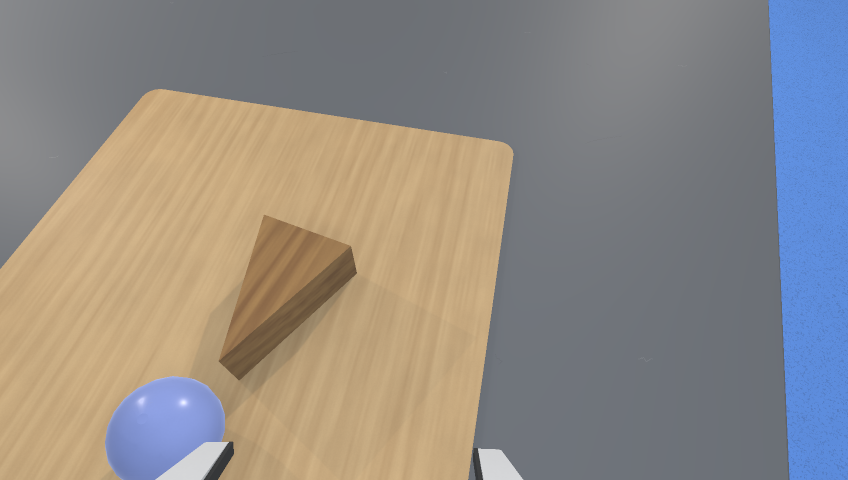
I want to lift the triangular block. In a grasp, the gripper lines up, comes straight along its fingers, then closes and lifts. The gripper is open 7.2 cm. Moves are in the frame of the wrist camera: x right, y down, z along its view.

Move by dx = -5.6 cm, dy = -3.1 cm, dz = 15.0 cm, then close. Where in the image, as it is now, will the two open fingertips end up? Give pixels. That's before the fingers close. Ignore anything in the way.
(242, 290) and (358, 293)

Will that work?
Yes.
